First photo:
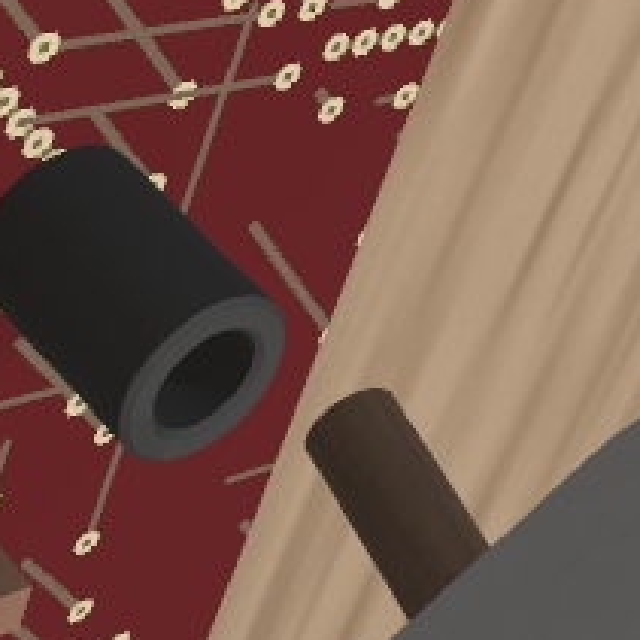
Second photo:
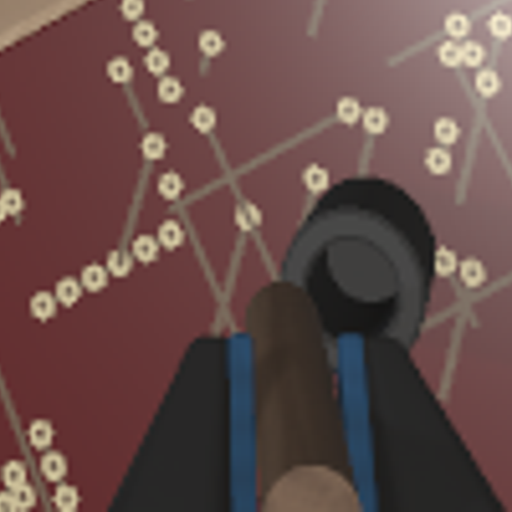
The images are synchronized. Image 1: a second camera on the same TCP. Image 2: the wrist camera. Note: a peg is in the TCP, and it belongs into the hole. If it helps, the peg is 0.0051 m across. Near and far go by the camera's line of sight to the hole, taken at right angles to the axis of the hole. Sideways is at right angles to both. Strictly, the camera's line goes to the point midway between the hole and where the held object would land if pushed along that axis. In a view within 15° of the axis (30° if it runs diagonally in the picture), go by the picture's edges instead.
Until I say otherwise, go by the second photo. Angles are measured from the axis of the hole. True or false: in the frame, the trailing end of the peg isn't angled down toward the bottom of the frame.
False
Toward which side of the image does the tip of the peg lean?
Left
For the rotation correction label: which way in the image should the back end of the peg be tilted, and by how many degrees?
Left, 11°
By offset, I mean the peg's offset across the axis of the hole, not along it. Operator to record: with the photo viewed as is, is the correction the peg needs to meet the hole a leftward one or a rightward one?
Rightward
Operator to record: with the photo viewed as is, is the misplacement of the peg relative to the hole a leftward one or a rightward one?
Leftward
